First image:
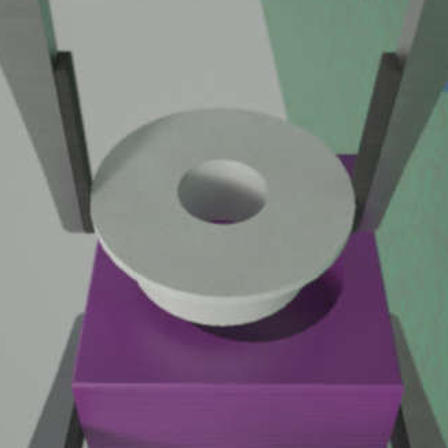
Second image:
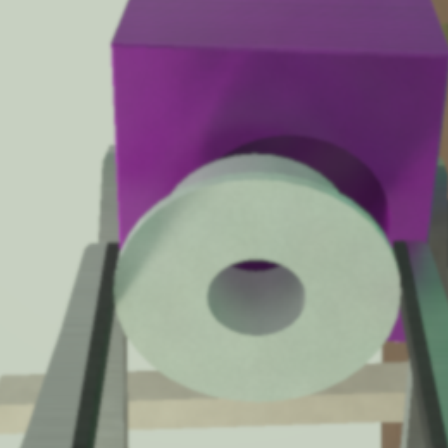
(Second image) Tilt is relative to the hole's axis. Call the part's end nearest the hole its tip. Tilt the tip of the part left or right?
Right
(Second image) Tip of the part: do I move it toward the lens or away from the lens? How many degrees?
Away from the lens, 2°
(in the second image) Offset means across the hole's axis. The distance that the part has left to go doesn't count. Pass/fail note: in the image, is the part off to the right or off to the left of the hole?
Off to the left
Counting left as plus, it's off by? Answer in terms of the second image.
6 mm
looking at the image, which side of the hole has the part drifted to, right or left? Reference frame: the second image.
left
